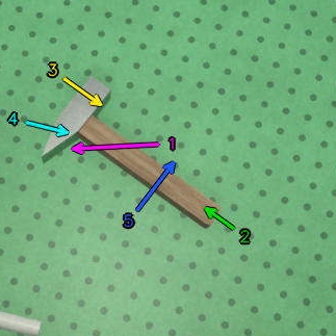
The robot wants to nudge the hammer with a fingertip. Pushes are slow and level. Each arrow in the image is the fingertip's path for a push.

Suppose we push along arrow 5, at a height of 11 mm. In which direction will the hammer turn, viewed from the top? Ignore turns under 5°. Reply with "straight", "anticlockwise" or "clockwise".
anticlockwise
